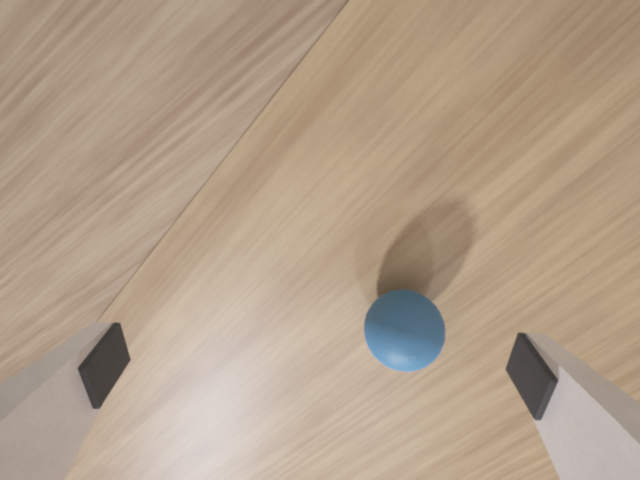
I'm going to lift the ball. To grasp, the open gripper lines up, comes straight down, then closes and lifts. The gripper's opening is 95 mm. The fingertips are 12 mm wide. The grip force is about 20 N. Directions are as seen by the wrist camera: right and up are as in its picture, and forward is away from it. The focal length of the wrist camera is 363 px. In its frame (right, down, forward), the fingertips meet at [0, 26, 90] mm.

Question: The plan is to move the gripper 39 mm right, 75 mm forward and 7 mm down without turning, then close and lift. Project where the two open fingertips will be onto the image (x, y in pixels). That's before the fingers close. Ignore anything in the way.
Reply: [301, 311] and [510, 316]

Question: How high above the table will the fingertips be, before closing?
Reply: 16 mm

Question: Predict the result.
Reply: It's held firmly, and lifts cleanly.
